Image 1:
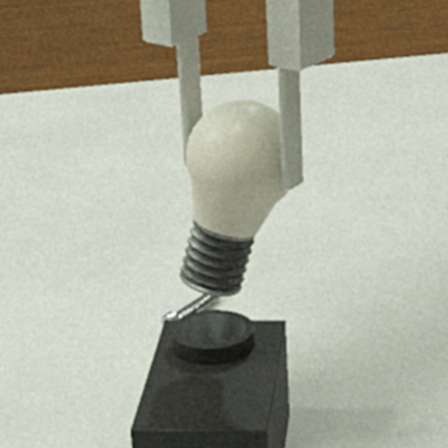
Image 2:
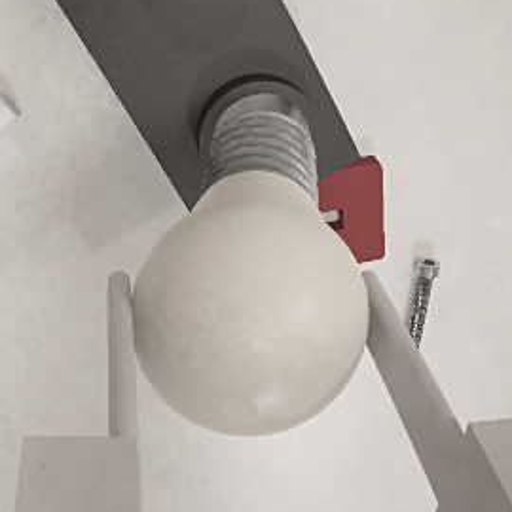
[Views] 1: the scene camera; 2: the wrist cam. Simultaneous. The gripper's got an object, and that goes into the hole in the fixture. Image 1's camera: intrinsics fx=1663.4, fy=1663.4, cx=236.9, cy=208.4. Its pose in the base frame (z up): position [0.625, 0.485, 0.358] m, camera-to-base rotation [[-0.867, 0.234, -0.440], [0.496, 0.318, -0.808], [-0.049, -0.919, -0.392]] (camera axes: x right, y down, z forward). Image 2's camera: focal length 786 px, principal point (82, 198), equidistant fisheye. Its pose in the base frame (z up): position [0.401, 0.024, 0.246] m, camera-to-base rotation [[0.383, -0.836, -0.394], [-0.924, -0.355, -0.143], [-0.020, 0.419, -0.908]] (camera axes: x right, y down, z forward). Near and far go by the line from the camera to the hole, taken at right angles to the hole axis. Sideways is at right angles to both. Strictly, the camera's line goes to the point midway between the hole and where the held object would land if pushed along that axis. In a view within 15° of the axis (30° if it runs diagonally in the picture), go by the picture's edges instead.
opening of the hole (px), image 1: (212, 328)
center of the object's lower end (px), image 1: (209, 283)
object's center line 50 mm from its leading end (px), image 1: (240, 166)
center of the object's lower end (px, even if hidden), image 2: (262, 154)
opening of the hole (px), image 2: (261, 142)
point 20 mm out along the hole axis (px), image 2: (276, 171)
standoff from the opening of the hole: 24 mm
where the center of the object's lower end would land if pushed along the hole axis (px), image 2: (245, 121)
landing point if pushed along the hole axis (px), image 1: (213, 337)

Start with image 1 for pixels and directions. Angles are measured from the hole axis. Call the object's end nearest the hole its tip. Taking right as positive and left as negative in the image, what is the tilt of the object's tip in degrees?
-16.9°

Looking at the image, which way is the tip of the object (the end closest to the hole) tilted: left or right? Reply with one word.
left

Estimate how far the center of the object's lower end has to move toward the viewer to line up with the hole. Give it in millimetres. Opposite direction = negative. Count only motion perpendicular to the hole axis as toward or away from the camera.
-8

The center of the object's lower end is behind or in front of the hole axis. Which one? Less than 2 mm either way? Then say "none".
in front

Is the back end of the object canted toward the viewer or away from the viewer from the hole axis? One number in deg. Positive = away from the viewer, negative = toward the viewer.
1.7

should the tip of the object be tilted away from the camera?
yes
